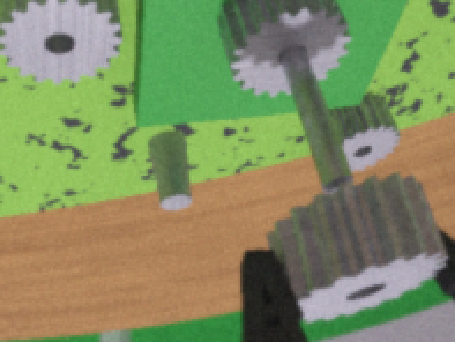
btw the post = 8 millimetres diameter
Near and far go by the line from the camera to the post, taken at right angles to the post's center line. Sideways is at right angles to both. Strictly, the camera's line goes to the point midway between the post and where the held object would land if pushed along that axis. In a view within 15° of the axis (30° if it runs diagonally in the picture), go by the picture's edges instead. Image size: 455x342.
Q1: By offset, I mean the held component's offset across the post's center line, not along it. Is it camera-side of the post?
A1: Yes.
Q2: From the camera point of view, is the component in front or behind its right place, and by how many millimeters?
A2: In front, 7.7 mm
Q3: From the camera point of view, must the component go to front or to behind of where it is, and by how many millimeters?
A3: To behind, 7.7 mm
